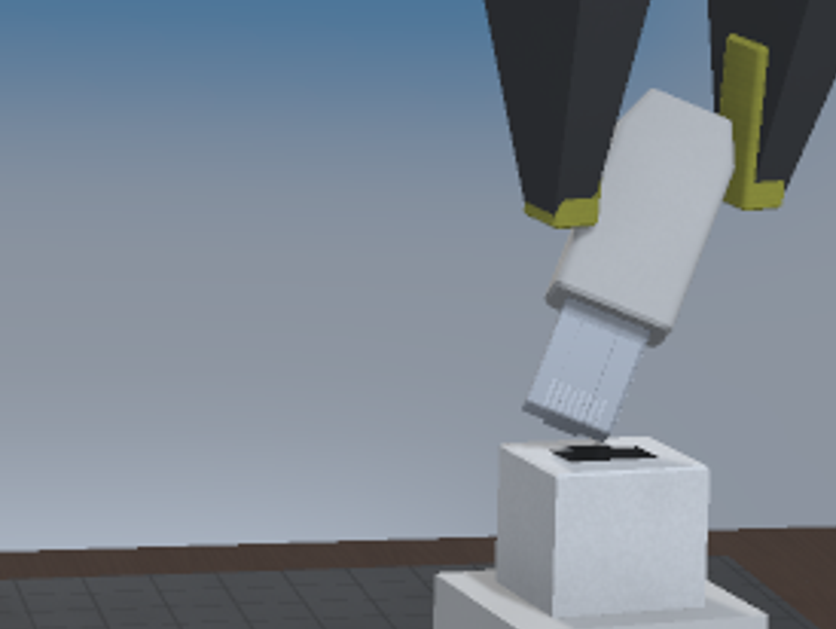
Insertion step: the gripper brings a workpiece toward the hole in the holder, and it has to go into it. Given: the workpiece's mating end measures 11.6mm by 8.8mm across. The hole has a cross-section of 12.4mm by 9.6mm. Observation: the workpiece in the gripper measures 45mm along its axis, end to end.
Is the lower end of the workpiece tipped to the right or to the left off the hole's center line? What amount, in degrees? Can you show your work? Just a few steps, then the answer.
Lower end at (565, 422)
30 mm back along its center line: (646, 214)
If it were straight, that would be at (572, 191)
The difference has a component of 74.9 px to the right
At about 7.75 px/mm, that's 74.9 / 7.75 = 9.7 mm
Its tail end leans asin(9.7 / 30) = 19° that way, so its lower end points to the left
Final answer: Left, 19°
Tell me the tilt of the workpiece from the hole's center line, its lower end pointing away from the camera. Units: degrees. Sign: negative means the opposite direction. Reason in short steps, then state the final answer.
If it were straight, the workpiece would be seen about 79° from end-on
It's seen about 103° from end-on
Its tail end leans 103 - 79 = 24° further from the camera, so its lower end points nearer to the camera
Final answer: -24
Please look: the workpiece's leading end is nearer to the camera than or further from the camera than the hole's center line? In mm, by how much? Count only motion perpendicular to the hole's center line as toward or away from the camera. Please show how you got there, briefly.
Lower end at (565, 422), hole at (603, 454)
Gap along the axis ≈ 3.6 mm
Pushed straight in, it lands at (564, 450)
Its miss has a component of 2.9 px further from the camera
Scale that way ≈ 1.56 px/mm
Offset = 2.9 / 1.56 = 1.9 mm
Final answer: Further, 1.9 mm
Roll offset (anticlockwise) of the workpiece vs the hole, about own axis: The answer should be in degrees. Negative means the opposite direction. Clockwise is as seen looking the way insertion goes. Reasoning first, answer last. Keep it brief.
Across its lower end, its midline runs from (523, 405) to (607, 439)
Matched to the hole, that would run from (527, 403) to (602, 441)
So it's rolled about 18° clockwise
Final answer: -18
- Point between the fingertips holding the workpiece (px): (655, 211)
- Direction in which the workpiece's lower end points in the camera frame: [-0.33, 0.90, -0.28]
